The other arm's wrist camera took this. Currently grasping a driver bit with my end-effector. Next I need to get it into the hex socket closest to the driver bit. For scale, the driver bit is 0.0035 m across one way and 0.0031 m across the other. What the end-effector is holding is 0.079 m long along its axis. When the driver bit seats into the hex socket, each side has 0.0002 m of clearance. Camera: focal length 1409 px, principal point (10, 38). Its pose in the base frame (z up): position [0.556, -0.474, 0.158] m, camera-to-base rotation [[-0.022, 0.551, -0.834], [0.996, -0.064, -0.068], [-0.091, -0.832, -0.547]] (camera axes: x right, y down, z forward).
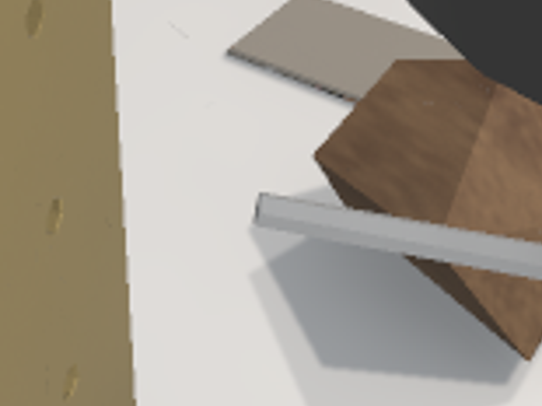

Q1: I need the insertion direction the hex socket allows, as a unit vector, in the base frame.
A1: [-0.40, -0.92, 0.00]

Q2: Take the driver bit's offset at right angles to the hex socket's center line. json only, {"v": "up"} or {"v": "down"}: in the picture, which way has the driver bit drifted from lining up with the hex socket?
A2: {"v": "up"}

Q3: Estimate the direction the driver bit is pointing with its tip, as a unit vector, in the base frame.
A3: [-0.16, -0.97, 0.18]

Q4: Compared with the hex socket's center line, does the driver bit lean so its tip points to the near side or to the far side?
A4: Near side

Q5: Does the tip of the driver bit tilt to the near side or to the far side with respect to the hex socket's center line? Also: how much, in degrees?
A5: 17 degrees to the near side

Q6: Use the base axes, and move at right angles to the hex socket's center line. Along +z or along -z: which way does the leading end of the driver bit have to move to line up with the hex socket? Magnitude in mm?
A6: 1.0 mm -z

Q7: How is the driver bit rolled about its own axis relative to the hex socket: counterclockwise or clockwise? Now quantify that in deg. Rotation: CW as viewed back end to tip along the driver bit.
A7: Can't tell exactly from this view: probably between 14 degrees clockwise and 31 degrees counterclockwise. I'd look again from closer, or from another side.

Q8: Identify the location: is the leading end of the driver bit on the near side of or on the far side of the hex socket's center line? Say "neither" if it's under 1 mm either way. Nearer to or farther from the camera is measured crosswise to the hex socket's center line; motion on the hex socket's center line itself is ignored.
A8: Far side

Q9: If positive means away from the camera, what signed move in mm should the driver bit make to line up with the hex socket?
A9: -4.1 mm

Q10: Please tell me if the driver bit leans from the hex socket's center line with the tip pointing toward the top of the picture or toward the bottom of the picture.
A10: Down

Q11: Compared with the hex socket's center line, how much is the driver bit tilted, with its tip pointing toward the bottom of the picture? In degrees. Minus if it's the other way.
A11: 2
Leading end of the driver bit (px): (256, 208)
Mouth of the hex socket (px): (54, 216)
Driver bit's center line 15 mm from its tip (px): (411, 237)
